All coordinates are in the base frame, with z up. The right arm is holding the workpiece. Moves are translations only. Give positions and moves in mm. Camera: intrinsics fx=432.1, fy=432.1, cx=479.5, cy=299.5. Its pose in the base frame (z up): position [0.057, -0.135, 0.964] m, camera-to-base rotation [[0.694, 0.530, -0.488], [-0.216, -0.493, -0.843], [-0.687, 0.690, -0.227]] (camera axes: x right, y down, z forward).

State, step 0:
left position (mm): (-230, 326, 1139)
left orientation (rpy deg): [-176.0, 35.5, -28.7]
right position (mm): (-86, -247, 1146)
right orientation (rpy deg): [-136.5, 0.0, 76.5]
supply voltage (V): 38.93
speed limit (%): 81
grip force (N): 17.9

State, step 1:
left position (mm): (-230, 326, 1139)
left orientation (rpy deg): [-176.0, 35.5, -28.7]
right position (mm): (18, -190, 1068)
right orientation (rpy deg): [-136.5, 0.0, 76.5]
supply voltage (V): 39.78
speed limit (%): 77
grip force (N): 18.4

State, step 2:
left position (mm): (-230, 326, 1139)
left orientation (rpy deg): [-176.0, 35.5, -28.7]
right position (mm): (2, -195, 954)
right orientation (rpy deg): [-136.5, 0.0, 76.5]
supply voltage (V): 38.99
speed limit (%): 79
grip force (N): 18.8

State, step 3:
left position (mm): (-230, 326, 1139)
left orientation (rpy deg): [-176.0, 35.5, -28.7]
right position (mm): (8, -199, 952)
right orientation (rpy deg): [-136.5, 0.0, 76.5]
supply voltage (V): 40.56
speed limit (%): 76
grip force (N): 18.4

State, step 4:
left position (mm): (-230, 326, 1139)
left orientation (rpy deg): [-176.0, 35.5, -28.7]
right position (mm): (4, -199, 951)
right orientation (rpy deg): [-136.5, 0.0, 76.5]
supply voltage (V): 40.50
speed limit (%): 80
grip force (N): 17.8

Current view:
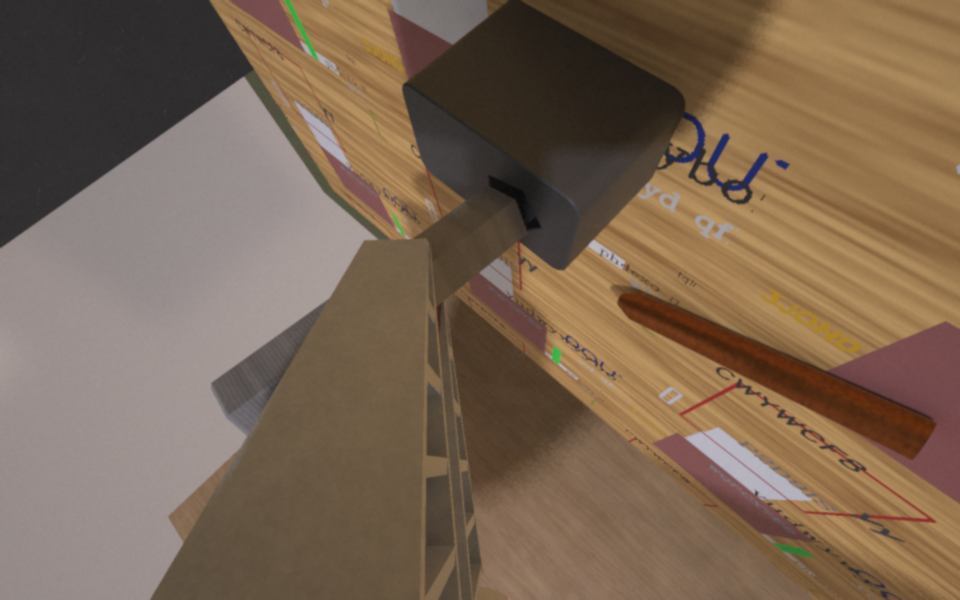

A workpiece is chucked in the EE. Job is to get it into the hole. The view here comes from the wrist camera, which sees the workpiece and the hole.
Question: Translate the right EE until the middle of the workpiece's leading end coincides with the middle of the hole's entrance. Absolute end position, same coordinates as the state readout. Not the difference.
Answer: (4, -199, 949)
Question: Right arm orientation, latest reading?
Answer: [-136.5, 0.0, 76.5]
